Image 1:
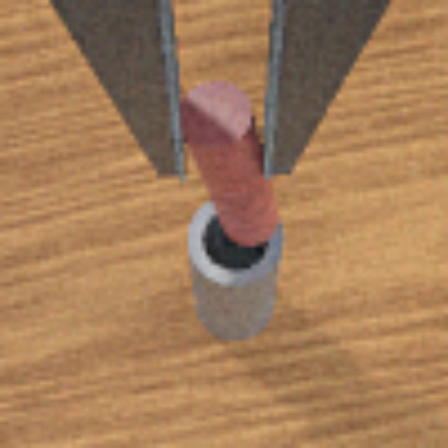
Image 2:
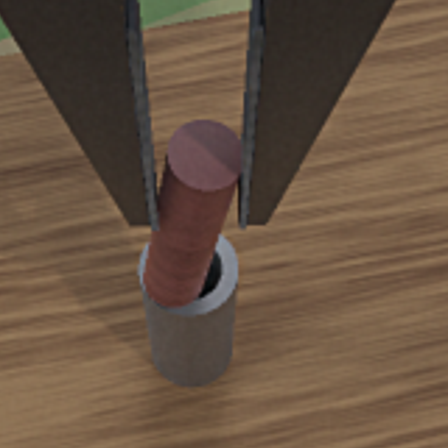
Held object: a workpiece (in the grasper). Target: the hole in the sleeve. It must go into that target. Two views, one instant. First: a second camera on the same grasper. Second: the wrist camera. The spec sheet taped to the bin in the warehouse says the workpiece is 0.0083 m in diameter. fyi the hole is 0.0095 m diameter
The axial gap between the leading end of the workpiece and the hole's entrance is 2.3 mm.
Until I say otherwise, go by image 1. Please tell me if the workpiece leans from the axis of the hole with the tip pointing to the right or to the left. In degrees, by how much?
7 degrees right
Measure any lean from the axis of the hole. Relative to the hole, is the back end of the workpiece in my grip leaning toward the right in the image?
No
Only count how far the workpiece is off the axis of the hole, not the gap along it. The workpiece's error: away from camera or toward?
Away from the camera.
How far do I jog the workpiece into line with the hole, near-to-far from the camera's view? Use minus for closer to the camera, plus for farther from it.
-3 mm
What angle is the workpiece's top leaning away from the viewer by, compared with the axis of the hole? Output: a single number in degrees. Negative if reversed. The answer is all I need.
0
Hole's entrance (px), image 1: (235, 239)
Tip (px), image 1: (250, 218)
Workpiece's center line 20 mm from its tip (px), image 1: (232, 166)
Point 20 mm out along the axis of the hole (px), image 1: (236, 190)
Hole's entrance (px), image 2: (188, 268)
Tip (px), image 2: (173, 279)
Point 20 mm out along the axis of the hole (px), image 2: (186, 206)
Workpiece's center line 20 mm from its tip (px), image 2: (189, 217)
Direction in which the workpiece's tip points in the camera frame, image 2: [-0.13, 0.24, 0.96]
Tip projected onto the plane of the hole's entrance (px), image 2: (173, 285)
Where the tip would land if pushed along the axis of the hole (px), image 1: (249, 223)
